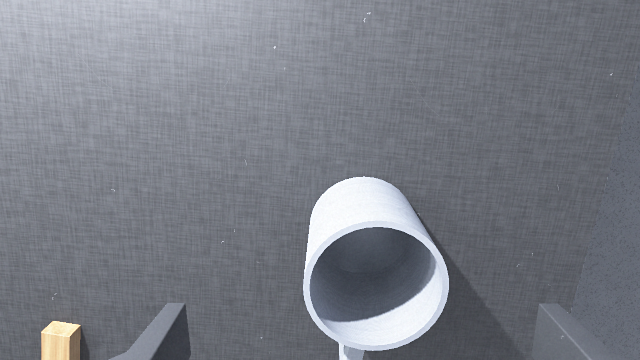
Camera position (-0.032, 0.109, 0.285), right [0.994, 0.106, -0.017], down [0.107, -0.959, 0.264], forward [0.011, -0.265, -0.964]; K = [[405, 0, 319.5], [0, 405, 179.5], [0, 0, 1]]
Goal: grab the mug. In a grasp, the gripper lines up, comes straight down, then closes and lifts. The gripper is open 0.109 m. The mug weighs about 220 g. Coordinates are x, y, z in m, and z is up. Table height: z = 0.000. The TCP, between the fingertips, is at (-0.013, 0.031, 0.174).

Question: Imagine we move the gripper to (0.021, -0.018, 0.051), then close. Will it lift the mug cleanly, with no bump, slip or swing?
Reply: Yes.

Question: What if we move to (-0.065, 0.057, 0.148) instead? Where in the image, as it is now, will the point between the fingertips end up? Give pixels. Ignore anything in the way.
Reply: (221, 206)

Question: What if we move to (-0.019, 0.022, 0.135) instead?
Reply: (334, 289)
